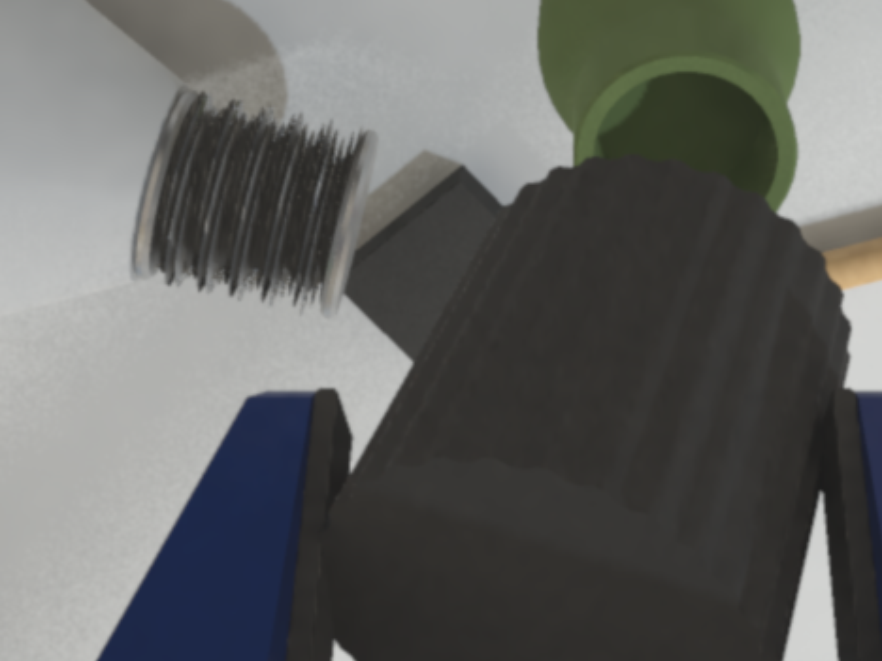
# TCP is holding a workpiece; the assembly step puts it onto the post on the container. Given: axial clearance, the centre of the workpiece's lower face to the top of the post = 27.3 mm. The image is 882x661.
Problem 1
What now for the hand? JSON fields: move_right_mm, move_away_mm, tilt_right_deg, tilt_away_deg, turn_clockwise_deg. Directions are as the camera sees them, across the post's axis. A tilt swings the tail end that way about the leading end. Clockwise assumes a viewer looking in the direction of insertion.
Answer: {"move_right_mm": 3.4, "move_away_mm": 0.8, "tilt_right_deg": 18, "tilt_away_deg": -9, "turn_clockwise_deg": 0}
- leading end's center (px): (660, 312)
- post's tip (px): (685, 157)
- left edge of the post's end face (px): (573, 170)
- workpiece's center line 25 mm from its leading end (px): (552, 593)
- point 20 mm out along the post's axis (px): (701, 267)
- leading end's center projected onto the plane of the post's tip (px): (646, 154)
